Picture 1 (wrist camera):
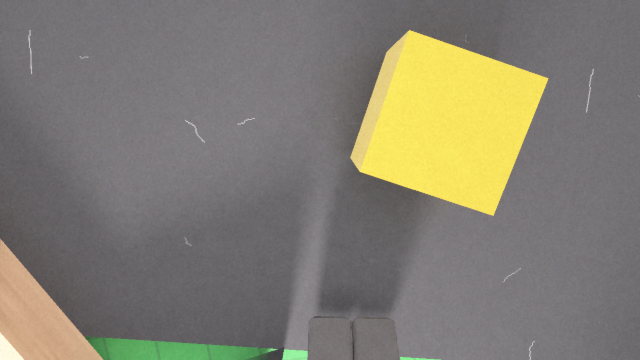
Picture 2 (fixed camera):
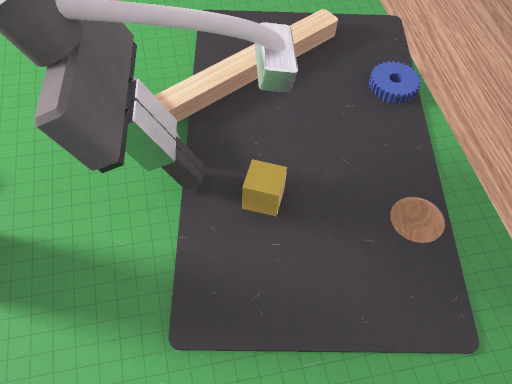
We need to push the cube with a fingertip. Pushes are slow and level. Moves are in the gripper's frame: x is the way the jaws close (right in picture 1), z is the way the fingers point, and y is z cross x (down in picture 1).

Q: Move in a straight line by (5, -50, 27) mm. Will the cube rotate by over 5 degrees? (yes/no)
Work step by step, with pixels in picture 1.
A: The push goes from (349, 332) to (373, 147).
In picture 1, it goes mostly up.
The center of mass is at (433, 124). Projected to the push's height, it's at (426, 123).
The push's line passes left of the center of mass.
Pushing up, left of the center of mass, turns it clockwise.
Answer: yes

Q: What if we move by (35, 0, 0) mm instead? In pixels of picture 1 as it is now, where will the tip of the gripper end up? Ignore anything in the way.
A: (463, 335)

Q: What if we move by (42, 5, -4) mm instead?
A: (485, 356)
